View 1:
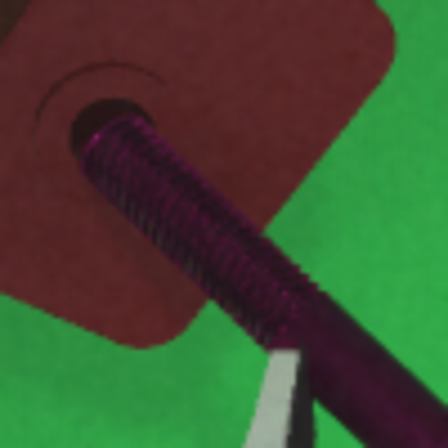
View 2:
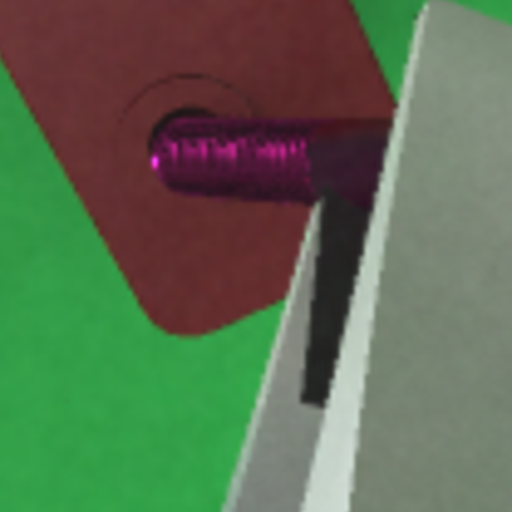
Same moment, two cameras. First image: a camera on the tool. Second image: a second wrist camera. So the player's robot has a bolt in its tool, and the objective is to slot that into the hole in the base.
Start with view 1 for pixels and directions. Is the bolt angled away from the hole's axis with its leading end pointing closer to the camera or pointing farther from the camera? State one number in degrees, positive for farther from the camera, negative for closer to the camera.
-27
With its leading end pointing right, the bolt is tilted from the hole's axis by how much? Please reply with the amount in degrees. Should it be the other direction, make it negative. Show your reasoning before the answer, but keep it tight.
Leading end at (111, 145)
50 mm back along its center line: (362, 384)
If it were straight, that would be at (208, 356)
The difference has a component of 134.8 px right
At about 8.13 px/mm, that's 134.8 / 8.13 = 16.6 mm
Its back end leans asin(16.6 / 50) = 19° that way, so its leading end points left
Final answer: -19
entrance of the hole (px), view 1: (112, 137)
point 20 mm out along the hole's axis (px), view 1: (147, 210)
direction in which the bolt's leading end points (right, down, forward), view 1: [-0.72, -0.67, 0.19]
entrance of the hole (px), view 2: (190, 145)
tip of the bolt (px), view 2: (185, 155)
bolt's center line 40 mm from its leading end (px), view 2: (348, 163)
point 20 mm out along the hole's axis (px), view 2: (197, 192)
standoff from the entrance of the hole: 3.1 mm
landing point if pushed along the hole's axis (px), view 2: (184, 149)
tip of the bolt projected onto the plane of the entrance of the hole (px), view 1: (106, 135)
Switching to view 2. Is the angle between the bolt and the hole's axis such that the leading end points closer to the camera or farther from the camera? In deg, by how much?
farther, 14 degrees
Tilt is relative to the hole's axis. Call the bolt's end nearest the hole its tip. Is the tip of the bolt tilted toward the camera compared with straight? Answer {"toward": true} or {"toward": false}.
{"toward": false}
